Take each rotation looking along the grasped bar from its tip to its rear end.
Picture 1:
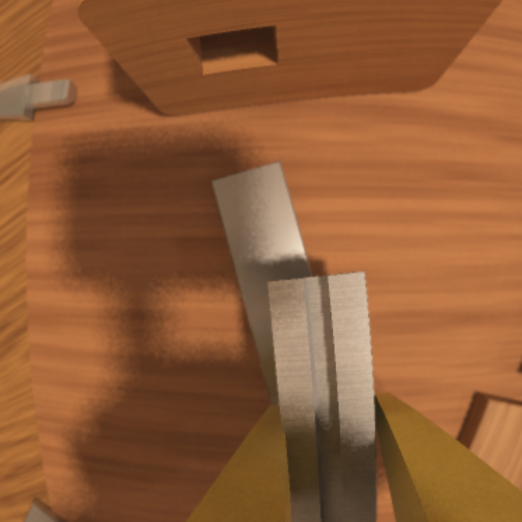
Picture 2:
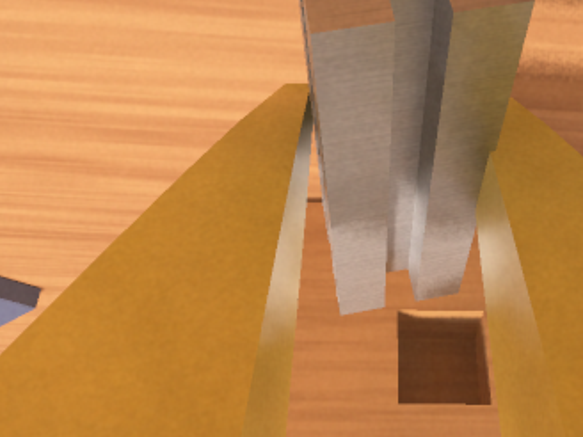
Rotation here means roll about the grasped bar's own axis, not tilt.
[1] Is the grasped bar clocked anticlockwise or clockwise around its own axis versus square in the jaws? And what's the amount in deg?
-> clockwise, 11 degrees

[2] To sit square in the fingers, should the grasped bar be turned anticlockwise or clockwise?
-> anticlockwise
